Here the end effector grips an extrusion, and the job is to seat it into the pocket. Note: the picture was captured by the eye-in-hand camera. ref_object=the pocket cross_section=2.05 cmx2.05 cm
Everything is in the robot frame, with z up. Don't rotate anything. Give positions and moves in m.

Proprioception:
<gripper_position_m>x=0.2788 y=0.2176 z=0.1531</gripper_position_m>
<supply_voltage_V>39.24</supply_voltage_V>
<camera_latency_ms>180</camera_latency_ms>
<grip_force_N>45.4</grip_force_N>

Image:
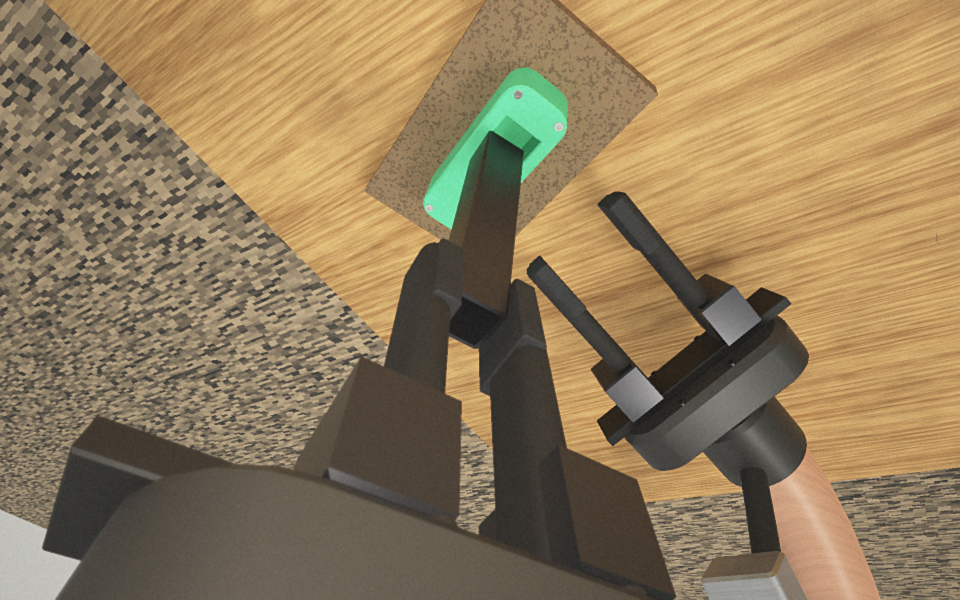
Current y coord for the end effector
0.2176
